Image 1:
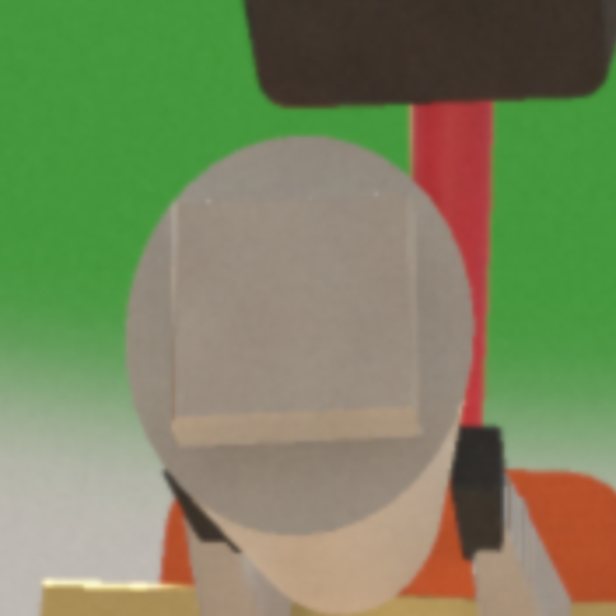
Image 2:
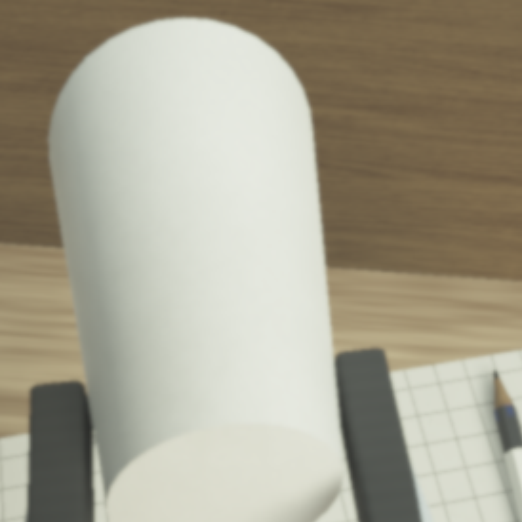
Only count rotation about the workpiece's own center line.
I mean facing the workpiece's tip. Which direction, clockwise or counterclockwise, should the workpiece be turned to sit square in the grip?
Clockwise

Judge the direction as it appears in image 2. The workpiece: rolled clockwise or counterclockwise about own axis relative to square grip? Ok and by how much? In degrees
Clockwise, 5 degrees

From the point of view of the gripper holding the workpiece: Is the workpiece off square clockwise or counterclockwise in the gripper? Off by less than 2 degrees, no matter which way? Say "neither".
Clockwise
